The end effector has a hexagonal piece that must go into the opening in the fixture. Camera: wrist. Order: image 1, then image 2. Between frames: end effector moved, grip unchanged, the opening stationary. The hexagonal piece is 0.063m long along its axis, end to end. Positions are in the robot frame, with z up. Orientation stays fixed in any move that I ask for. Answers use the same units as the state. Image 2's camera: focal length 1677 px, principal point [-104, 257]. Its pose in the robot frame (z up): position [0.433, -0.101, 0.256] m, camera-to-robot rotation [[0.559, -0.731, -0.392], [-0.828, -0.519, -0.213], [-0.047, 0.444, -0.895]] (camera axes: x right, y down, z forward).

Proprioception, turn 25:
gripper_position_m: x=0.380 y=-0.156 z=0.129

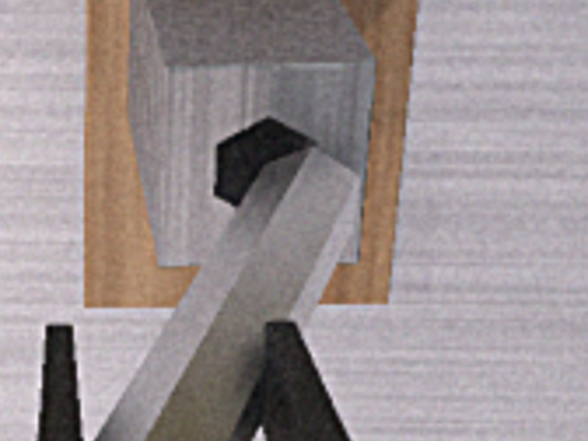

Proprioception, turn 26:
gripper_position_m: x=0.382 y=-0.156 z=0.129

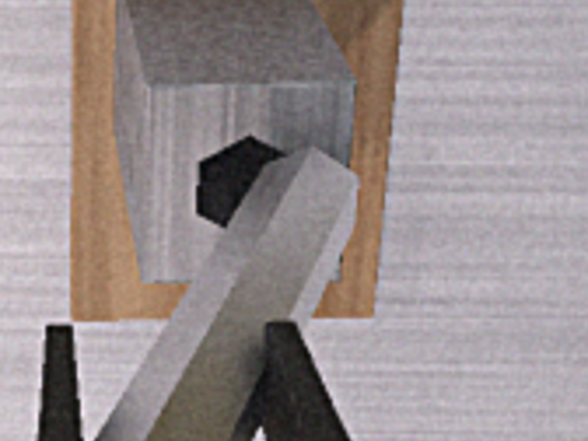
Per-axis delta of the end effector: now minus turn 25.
x=0.002 y=0.000 z=0.000
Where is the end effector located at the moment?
x=0.382 y=-0.156 z=0.129
